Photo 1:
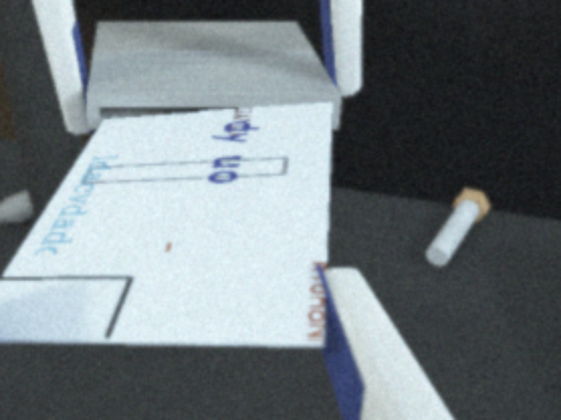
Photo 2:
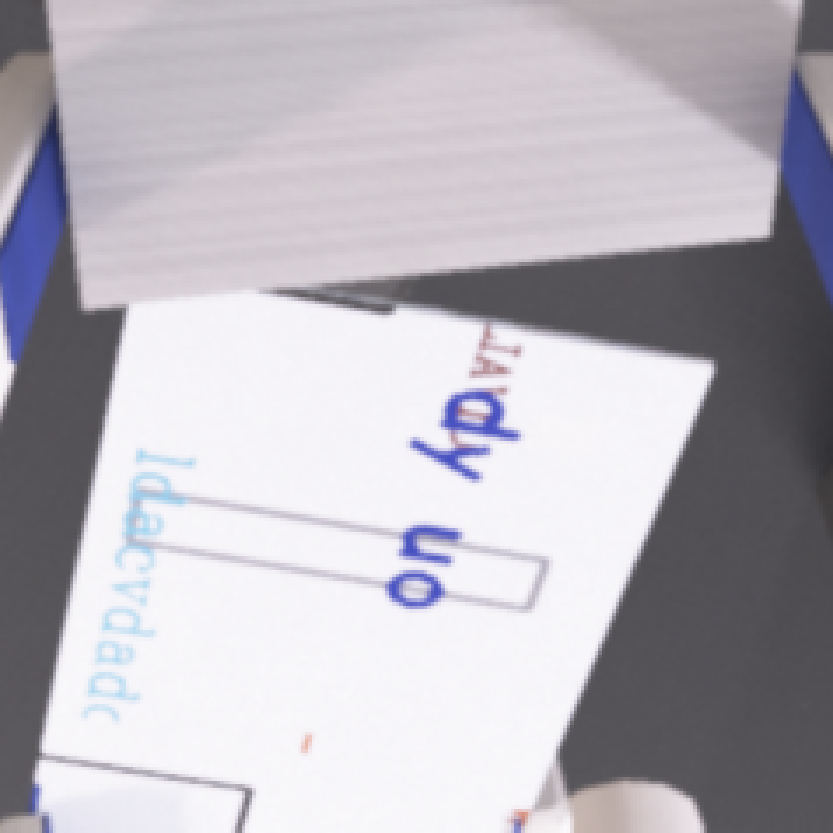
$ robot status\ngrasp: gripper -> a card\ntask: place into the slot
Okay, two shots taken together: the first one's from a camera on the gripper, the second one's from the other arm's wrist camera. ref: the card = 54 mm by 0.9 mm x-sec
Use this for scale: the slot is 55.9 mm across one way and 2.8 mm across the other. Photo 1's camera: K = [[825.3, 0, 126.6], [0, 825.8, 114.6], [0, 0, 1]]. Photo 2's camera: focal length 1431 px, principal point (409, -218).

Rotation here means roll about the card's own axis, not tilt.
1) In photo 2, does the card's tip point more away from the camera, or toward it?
toward
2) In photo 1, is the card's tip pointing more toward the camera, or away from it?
away
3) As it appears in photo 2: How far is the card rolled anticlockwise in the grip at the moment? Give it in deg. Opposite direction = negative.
-9.5
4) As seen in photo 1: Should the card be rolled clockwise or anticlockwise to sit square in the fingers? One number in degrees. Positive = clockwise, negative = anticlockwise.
9.5
